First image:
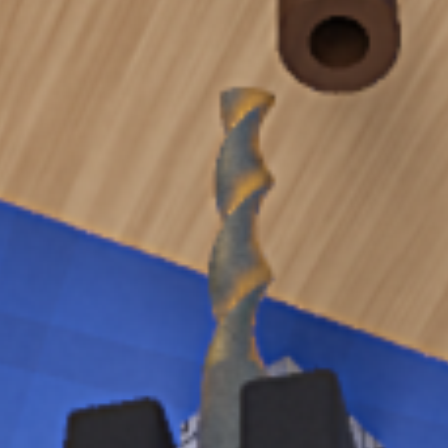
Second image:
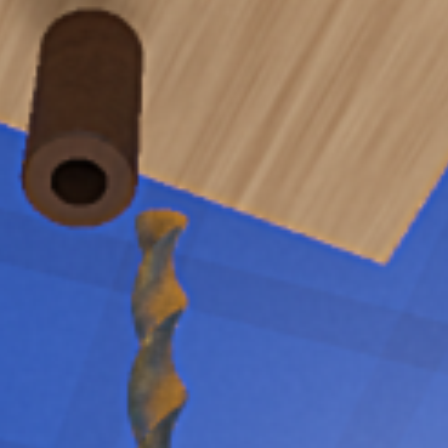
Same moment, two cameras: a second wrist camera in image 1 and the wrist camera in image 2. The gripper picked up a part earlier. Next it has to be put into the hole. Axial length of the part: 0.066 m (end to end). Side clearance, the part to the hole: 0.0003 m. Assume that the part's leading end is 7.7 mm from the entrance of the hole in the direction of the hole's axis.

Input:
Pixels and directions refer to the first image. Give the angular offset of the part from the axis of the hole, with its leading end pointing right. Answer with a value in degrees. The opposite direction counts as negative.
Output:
0.0
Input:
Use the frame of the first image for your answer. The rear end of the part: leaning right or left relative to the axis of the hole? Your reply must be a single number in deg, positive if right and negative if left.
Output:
0.0
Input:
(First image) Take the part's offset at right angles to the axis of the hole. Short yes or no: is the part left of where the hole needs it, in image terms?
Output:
Yes
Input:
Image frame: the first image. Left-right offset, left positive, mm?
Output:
8.0 mm
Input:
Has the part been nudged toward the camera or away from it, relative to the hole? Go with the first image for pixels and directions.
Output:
Away from it
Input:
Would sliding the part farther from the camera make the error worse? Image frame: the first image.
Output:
Yes
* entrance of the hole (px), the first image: (338, 42)
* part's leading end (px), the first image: (247, 97)
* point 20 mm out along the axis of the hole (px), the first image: (344, 169)
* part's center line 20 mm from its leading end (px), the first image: (242, 237)
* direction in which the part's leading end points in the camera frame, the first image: [0.00, -0.50, 0.86]
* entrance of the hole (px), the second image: (79, 182)
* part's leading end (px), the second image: (162, 219)
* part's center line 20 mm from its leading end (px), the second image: (158, 358)
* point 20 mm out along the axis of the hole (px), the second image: (66, 310)
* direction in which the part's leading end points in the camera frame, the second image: [-0.01, -0.56, 0.83]
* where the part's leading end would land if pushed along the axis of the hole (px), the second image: (163, 173)
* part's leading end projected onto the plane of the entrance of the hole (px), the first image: (249, 52)
